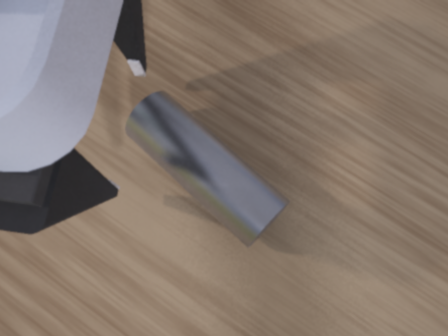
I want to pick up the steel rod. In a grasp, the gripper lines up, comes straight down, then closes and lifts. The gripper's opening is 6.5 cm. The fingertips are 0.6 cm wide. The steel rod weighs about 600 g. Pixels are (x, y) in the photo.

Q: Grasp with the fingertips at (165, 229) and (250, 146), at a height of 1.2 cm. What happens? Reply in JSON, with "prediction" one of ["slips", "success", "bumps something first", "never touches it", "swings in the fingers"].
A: {"prediction": "success"}
